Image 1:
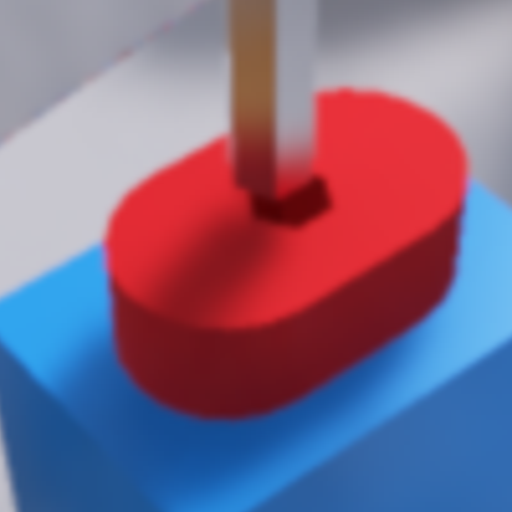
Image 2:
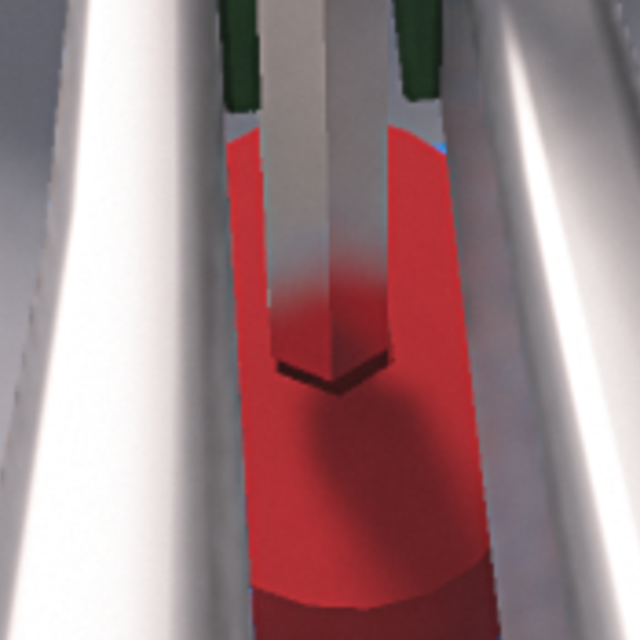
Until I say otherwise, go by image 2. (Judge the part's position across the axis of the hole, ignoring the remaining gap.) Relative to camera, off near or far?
Near
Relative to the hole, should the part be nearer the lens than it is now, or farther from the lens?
Farther
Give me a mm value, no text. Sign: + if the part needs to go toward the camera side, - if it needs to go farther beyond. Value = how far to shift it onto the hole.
-1.9
